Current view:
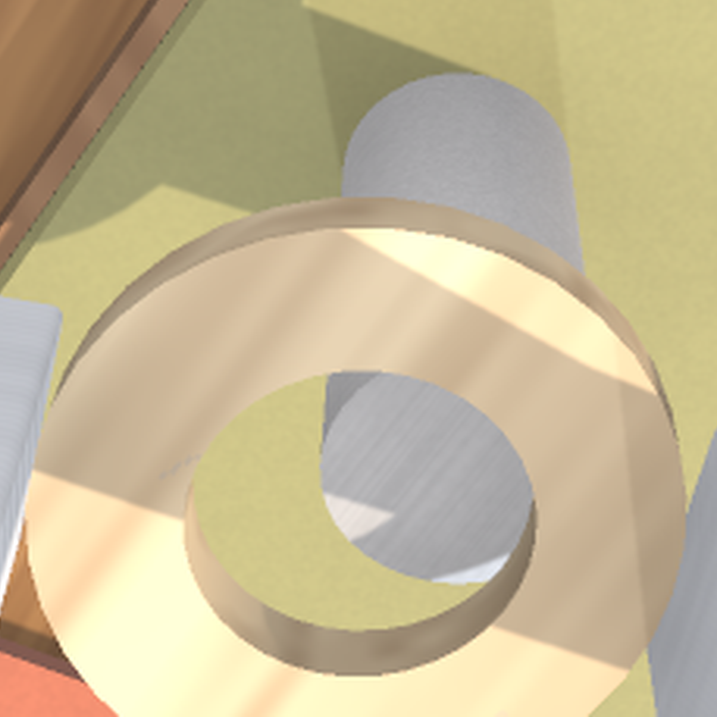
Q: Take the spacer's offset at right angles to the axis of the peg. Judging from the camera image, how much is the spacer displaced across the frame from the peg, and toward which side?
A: 6 mm toward the left

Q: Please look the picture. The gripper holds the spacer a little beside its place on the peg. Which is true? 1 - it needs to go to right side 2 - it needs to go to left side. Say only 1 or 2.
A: 1

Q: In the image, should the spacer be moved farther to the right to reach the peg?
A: Yes

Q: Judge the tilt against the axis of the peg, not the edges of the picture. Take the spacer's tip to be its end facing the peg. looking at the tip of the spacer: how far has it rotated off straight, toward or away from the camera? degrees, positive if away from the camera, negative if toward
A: +6°

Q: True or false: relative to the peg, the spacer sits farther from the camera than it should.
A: False

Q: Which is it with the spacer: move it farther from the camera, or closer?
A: Move it farther from the camera, 1 mm.

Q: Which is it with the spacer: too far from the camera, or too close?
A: Too close to the camera, 1 mm.
